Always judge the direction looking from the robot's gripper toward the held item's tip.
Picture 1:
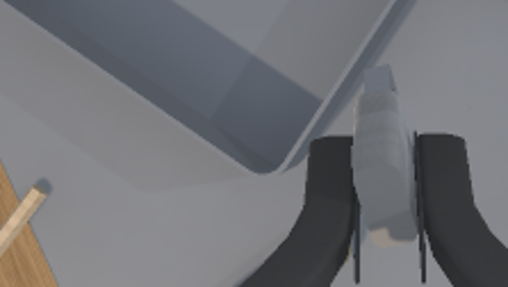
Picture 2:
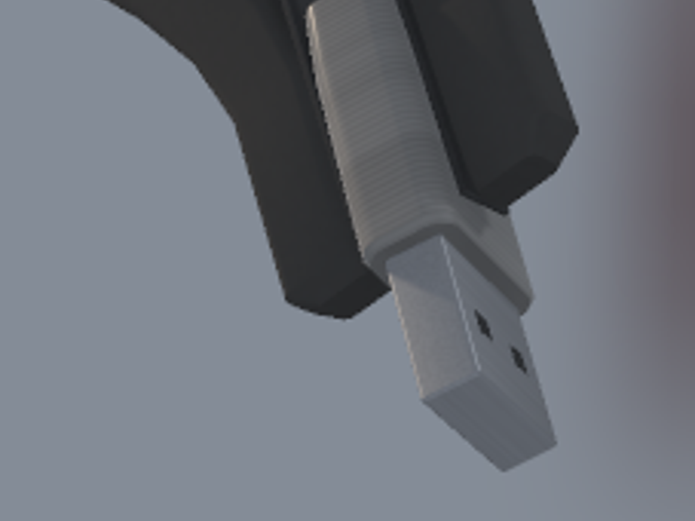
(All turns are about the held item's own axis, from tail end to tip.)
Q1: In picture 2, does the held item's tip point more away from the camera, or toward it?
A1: Toward

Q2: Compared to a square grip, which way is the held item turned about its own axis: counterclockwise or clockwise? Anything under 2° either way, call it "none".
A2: Counterclockwise

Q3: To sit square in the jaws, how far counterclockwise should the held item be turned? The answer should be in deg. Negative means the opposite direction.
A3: -13
